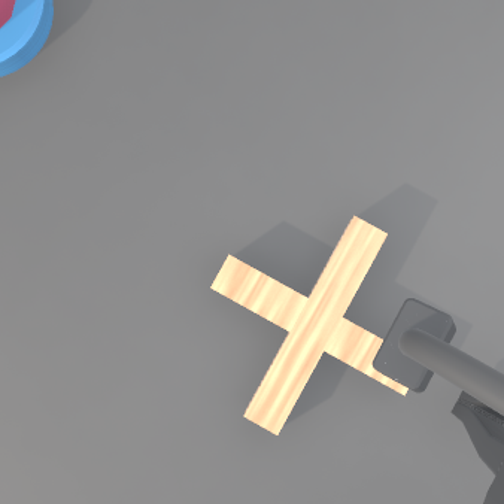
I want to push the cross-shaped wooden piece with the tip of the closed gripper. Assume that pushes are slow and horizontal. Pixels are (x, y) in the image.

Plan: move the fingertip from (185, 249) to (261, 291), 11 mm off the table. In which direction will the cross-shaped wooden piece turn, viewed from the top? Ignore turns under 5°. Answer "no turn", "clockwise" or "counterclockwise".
no turn
